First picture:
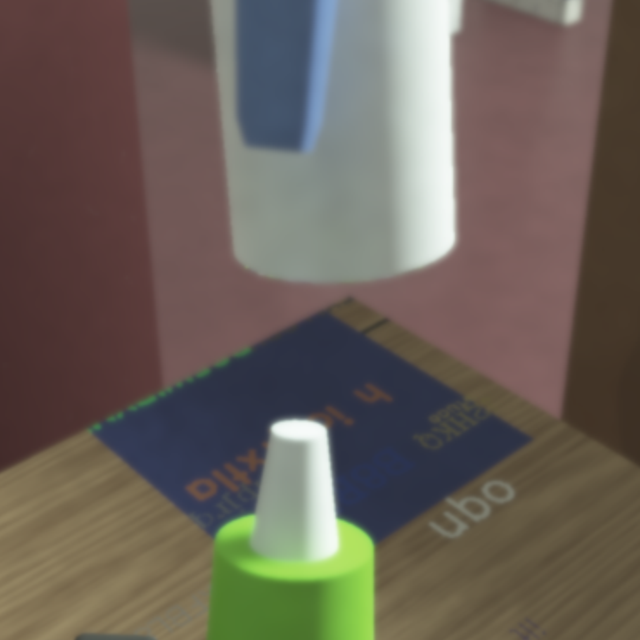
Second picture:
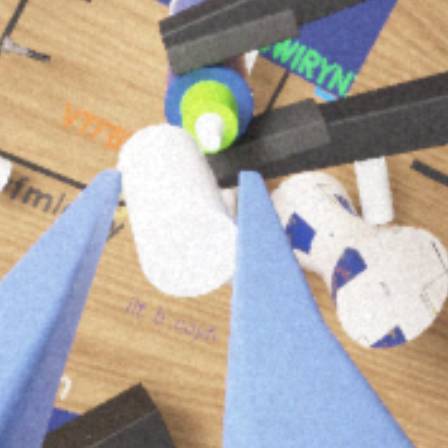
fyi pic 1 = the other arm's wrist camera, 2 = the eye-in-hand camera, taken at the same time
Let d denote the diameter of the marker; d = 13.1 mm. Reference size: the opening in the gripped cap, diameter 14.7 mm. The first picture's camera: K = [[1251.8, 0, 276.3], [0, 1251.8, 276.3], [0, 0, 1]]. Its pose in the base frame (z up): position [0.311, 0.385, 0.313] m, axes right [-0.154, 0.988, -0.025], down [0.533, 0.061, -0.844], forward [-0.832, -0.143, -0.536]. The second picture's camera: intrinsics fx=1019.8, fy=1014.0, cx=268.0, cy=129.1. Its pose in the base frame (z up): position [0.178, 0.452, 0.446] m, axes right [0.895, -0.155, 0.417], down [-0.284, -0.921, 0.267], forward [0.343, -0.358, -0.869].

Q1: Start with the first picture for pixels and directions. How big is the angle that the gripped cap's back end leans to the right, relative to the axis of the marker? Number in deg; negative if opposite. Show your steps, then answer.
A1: Leading end at (343, 245)
10 mm back along its center line: (335, 121)
If it were straight, that would be at (349, 118)
The difference has a component of 13.7 px to the left
At about 13.12 px/mm, that's 13.7 / 13.12 = 1.0 mm
Its back end leans asin(1.0 / 10) = 6° that way, so its leading end points to the right
Final answer: -6

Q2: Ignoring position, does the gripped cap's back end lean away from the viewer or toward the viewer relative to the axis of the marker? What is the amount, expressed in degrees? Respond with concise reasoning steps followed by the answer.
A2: If it were straight, the gripped cap would be seen about 79° from end-on
It's seen about 71° from end-on
Its back end leans 79 - 71 = 8° toward the viewer, so its leading end points away from the viewer
Final answer: Toward, 8°

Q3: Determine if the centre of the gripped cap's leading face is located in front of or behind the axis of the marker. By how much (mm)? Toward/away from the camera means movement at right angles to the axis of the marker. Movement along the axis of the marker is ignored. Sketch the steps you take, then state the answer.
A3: The first picture: leading end at (343, 245), marker at (298, 429)
The second picture: leading end at (161, 163), marker at (211, 141)
Let g be the gap along the axis, d the offset away from the first picture's camera, and s the offset to the right in the first picture
s ≈ 2.7 mm
In the first picture it looks 14.4 mm out along the axis: 0.95 g + 0.33 d - 0.01 s = 14.4
In the second picture it looks -10.2 mm across the axis (right is positive): -0.97 d - 0.23 s = -10.2
Solving: g = 11.8 mm, d = 9.9 mm
Final answer: Behind, 9.9 mm
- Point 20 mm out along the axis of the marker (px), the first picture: (310, 155)
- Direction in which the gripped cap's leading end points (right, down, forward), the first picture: [0.07, 0.94, 0.34]
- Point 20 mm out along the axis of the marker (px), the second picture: (213, 178)
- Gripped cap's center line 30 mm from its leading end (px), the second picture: (186, 236)
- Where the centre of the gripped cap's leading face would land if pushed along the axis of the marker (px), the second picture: (162, 142)
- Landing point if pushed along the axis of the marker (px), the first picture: (335, 391)
